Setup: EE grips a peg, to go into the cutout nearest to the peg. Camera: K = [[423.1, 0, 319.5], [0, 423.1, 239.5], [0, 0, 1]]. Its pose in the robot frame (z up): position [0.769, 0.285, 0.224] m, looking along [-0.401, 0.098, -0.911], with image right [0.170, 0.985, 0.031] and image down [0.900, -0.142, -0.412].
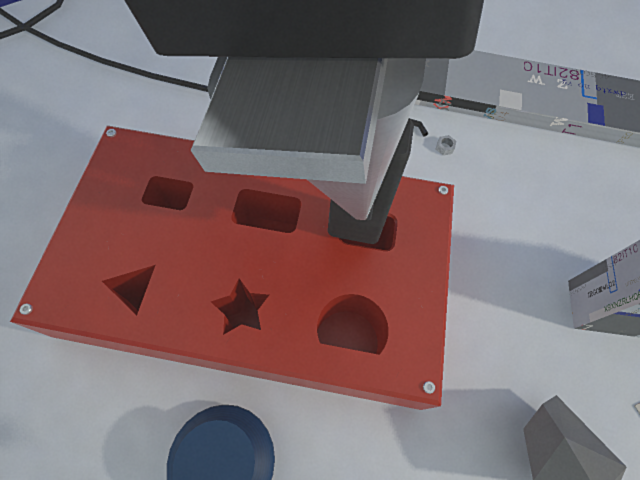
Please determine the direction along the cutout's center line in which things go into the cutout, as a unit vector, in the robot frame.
[0.00, 0.00, -1.00]

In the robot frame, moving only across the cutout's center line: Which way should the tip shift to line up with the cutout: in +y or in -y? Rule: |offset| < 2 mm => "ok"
+y

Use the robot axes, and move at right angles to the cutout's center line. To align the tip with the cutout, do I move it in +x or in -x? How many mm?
+x, 1.9 mm

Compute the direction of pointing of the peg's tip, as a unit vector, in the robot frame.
[0.00, 0.01, -1.00]

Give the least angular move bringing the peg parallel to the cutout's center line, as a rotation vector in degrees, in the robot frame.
[0, 0, 0]
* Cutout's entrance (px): (368, 228)
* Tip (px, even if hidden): (354, 225)
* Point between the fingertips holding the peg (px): (367, 182)
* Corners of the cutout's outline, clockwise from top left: (345, 207), (396, 216), (392, 250), (338, 241)
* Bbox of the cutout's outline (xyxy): [338, 207, 396, 250]
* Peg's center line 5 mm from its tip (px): (355, 219)
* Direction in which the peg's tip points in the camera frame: [-0.03, 0.41, 0.91]
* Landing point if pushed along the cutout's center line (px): (354, 226)
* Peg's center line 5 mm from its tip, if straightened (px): (355, 219)
